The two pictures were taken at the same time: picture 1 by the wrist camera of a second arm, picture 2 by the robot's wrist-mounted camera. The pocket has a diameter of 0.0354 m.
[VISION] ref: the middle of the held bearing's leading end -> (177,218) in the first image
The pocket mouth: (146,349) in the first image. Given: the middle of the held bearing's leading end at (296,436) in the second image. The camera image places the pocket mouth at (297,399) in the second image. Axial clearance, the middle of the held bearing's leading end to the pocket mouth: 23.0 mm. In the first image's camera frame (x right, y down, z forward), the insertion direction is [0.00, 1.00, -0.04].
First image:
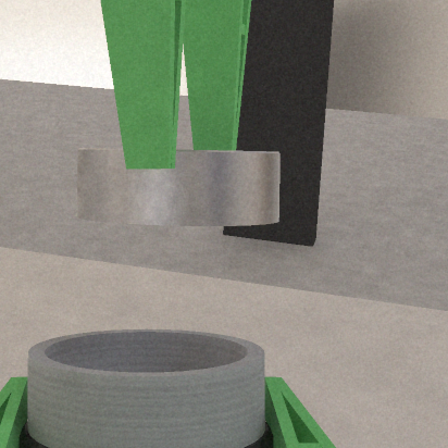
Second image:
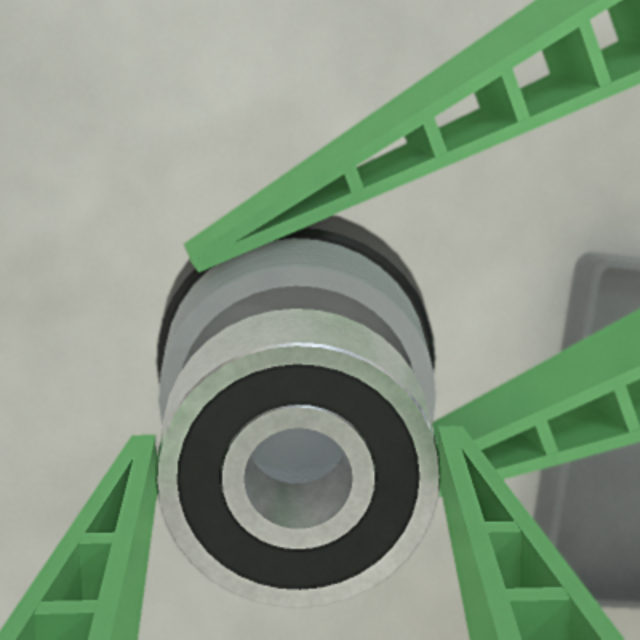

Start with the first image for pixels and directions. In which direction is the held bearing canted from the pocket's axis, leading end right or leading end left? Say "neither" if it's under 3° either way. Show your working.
Leading end at (177,218)
10 mm back along its center line: (178,160)
If it were straight, that would be at (177,160)
The difference has a component of 1.2 px right
At about 5.75 px/mm, that's 1.2 / 5.75 = 0.2 mm
Its back end leans asin(0.2 / 10) = 1° that way, so its leading end points left
Answer: neither
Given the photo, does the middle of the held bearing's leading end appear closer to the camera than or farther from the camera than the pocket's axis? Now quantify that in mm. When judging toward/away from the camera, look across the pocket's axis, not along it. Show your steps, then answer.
The first image: leading end at (177,218), pocket at (146,349)
The second image: leading end at (296,436), pocket at (297,399)
Let g be the gap along the axis, d the offset away from the first image's camera, and s the offset to the right in the first image
s ≈ 5.4 mm
In the first image it looks 22.3 mm out along the axis: 0.98 g + 0.19 d = 22.3
In the second image it looks -0.3 mm across the axis (right is positive): -0.95 d - 0.31 s = -0.3
Solving: g = 23.0 mm, d = -1.4 mm
Answer: 1.4 mm closer
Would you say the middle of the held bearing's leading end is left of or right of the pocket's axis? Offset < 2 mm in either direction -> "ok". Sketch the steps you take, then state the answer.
Leading end at (177,218), pocket at (146,349)
Gap along the axis ≈ 23.0 mm
Pushed straight in, it lands at (177,351)
Its miss has a component of 31.0 px right
Scale that way ≈ 5.76 px/mm
Offset = 31.0 / 5.76 = 5.4 mm
Answer: right
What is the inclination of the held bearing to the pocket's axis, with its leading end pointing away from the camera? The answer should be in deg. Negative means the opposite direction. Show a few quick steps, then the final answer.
If it were straight, the held bearing would be seen about 87° from end-on
It's seen about 86° from end-on
Its back end leans 87 - 86 = 1° closer to the camera, so its leading end points farther from the camera
Answer: 1
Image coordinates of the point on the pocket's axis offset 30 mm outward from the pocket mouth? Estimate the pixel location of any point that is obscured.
(146,177)
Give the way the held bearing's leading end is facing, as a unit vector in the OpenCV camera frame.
[-0.02, 1.00, -0.03]
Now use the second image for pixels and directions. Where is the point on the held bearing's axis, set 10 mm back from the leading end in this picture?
(298,471)
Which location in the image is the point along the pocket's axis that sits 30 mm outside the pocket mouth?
(301,502)
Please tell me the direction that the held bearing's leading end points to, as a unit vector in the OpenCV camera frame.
[-0.01, -0.19, 0.98]
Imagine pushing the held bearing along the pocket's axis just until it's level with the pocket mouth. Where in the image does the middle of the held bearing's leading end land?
(294,363)
